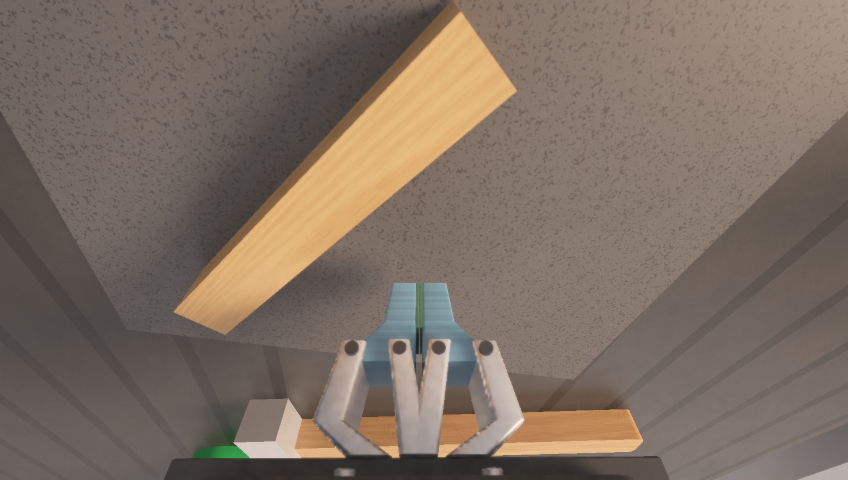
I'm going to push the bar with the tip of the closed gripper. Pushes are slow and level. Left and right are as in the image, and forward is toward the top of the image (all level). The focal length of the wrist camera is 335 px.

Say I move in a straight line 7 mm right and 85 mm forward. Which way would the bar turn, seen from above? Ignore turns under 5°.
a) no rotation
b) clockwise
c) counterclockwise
c

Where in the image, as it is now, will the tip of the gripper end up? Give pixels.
[447, 66]

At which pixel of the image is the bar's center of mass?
[312, 206]

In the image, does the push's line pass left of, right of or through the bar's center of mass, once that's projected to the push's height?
Right of it
